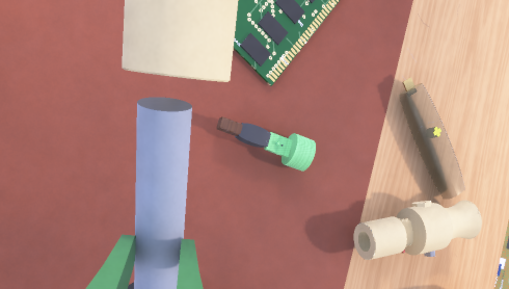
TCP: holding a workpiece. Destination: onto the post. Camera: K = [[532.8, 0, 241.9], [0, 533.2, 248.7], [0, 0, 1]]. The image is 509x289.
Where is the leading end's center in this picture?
(176, 75)

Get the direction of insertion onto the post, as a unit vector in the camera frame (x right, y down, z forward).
[-0.11, 0.87, 0.48]

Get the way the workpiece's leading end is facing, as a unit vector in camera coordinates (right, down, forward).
[-0.12, 0.94, 0.32]

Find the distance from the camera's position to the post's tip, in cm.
10.4 cm

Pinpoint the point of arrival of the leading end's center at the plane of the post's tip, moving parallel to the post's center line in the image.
(174, 107)

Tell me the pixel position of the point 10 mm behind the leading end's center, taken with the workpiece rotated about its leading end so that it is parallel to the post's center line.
(179, 14)

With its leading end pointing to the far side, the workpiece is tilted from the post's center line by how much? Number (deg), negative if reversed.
-10

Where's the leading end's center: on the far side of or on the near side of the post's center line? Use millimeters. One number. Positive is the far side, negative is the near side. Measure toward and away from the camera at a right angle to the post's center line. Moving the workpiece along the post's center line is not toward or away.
-1.6

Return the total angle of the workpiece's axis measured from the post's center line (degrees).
10
